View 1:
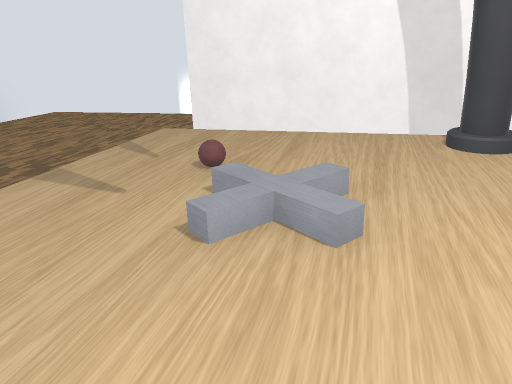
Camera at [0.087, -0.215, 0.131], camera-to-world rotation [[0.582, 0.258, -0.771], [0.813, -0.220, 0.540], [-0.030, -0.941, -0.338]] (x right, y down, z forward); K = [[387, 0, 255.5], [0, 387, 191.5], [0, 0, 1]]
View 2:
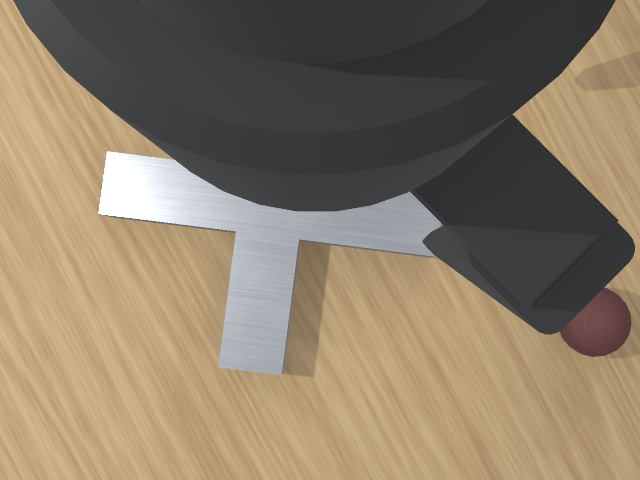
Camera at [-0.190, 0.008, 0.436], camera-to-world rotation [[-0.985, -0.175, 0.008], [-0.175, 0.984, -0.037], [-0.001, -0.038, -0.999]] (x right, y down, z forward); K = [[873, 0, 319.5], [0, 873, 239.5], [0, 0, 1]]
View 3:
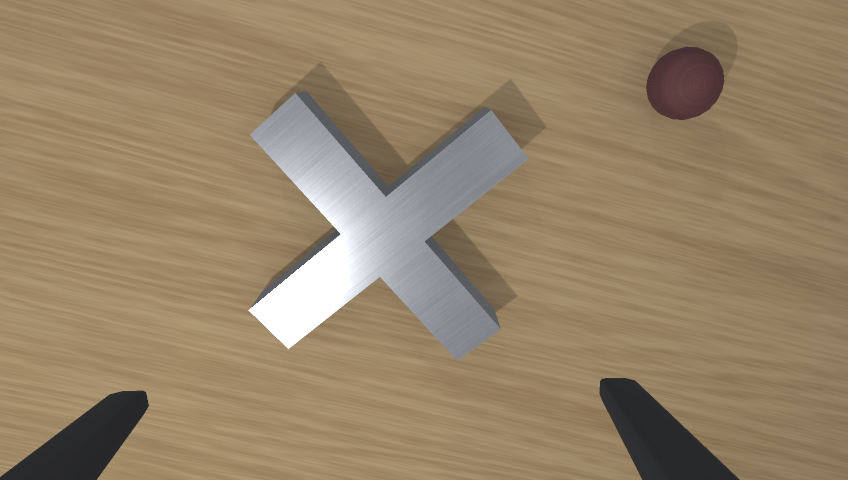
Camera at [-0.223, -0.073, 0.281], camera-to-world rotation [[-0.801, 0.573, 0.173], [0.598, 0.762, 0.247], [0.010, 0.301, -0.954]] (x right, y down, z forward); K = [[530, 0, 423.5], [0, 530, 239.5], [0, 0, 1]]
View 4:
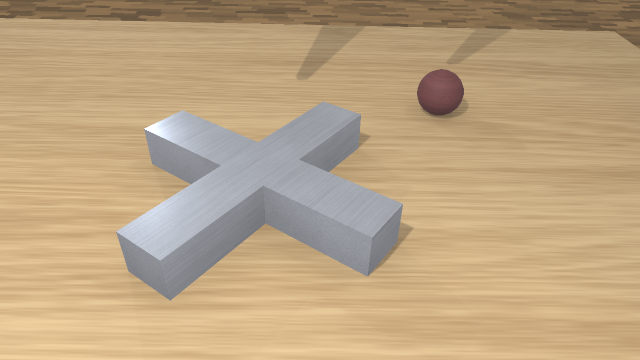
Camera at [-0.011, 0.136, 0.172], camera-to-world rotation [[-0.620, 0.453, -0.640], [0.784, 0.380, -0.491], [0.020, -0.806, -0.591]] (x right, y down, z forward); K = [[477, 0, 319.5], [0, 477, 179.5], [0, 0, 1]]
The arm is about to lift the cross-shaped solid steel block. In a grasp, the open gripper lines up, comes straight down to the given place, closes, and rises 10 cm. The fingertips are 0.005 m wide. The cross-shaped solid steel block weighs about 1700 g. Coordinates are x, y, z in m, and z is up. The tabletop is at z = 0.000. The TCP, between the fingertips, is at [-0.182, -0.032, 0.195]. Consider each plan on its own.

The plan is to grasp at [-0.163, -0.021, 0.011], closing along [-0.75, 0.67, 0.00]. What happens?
It's held firmly, and lifts cleanly.

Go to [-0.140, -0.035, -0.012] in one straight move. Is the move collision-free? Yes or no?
No

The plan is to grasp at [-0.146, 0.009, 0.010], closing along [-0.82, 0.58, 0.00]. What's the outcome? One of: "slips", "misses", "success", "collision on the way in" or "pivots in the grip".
collision on the way in

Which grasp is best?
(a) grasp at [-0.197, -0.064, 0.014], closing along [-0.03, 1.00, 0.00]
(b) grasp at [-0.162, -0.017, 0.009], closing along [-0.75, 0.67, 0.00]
(b)
